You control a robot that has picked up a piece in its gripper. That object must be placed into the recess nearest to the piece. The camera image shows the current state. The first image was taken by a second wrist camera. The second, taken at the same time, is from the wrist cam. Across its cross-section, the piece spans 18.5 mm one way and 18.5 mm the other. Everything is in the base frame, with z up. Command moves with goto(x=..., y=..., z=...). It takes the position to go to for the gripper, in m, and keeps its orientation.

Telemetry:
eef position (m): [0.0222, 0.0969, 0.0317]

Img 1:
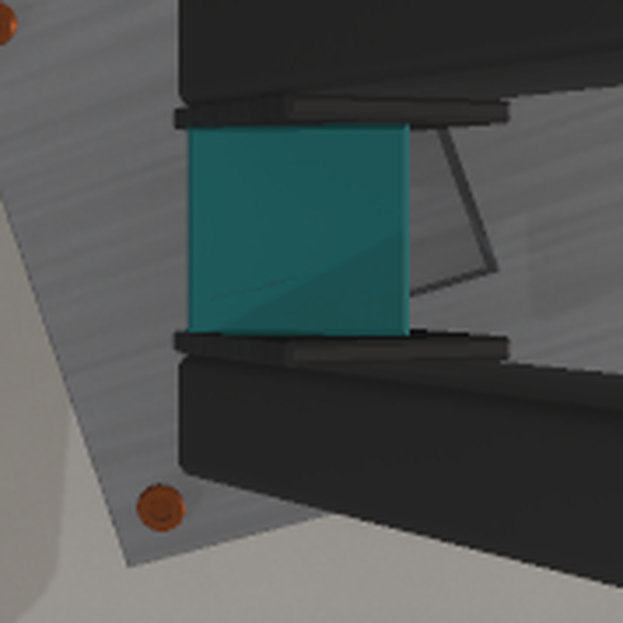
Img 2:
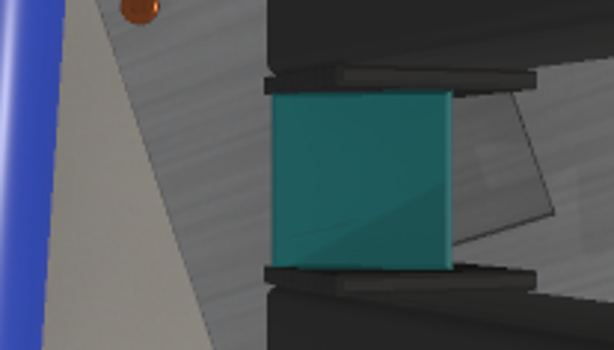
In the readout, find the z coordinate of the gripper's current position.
0.0317 m
